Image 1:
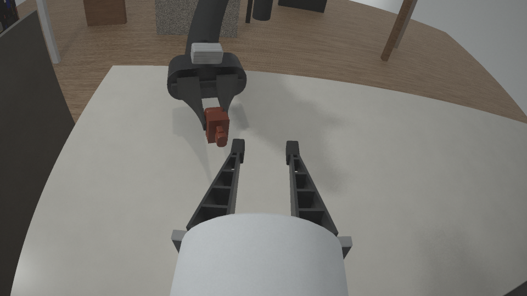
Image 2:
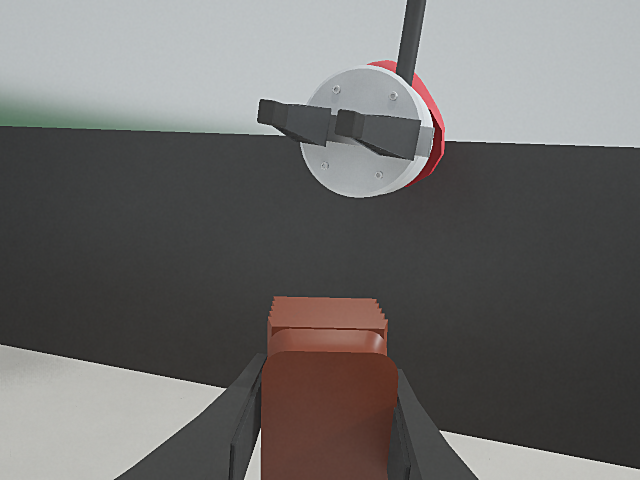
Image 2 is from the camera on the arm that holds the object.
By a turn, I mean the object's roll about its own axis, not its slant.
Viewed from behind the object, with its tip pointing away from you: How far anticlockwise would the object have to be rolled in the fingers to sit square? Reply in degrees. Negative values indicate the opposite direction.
-3.4

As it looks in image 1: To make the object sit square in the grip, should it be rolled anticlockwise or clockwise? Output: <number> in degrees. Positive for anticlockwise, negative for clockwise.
+3.4

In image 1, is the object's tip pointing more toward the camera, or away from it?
Toward

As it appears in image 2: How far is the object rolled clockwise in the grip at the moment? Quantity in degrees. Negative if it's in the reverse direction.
-3.4

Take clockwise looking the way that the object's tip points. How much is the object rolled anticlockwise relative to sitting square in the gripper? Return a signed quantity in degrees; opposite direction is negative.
+3.4
